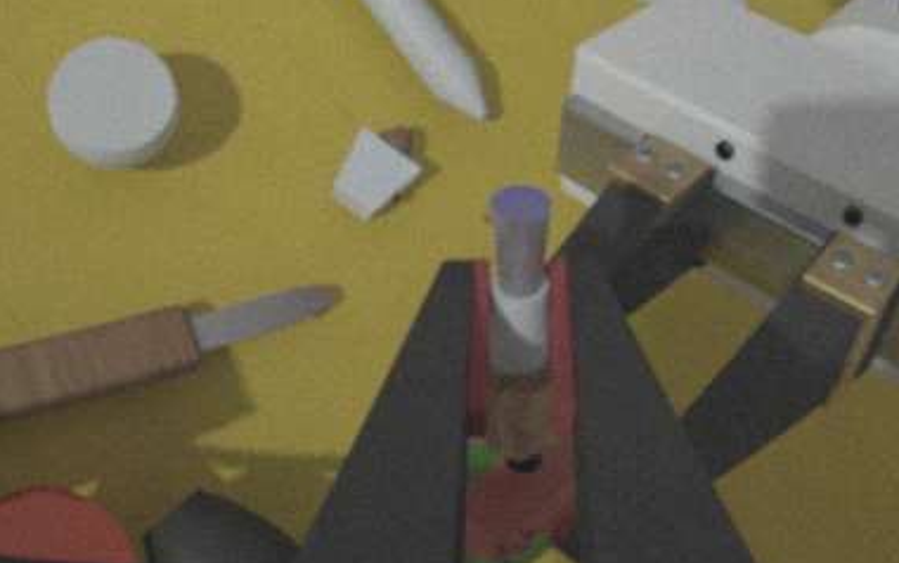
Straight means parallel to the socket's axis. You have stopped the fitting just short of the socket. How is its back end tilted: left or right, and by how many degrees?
Left, 3.6°

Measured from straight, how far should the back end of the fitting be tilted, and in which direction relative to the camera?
5.0°, toward the camera

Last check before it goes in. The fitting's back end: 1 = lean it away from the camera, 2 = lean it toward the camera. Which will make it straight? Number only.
2

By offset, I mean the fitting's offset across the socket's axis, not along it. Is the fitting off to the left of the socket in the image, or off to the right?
It's off to the left.

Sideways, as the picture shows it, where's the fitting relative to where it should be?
Too far left
